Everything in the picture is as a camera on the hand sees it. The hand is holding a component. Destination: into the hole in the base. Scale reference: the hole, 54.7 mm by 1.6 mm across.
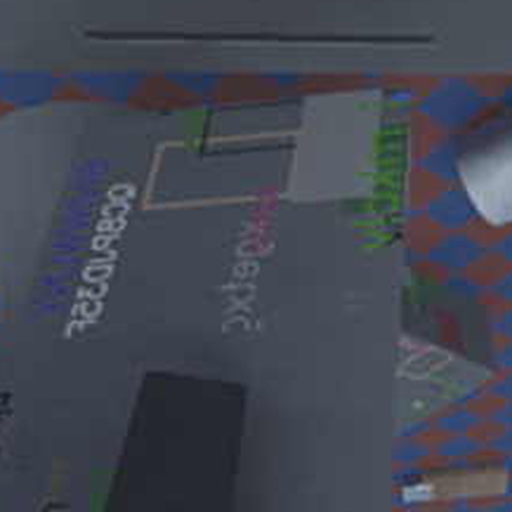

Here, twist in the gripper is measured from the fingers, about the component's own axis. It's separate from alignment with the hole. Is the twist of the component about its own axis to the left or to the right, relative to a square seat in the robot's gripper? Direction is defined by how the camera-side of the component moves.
Left
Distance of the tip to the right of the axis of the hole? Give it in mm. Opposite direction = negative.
-3
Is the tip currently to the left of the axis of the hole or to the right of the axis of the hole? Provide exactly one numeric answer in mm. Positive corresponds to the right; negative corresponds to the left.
-3
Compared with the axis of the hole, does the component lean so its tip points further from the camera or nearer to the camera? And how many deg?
6° further
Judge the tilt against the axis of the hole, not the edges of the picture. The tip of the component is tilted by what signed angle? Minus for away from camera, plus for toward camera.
-6°
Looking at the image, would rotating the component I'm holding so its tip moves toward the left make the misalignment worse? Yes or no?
No
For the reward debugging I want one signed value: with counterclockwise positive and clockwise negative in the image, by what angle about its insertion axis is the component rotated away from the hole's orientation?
14°
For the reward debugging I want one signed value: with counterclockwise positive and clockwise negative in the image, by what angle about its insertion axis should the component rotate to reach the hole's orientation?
-14°
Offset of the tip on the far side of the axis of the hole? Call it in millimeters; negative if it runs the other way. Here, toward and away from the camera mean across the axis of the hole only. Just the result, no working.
7
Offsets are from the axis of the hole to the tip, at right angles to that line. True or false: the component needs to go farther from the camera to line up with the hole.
False
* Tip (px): [246, 103]
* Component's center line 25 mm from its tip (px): [225, 211]
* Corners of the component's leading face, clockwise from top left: [94, 116], [403, 86], [404, 90], [96, 121]
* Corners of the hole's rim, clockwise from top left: [90, 32], [428, 37], [427, 45], [91, 40]
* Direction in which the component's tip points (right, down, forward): [0.02, -0.77, 0.64]
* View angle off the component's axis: 39°
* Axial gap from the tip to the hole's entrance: 7 mm
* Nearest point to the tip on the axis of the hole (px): [264, 70]
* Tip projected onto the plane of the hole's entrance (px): [246, 72]
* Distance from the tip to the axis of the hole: 8 mm
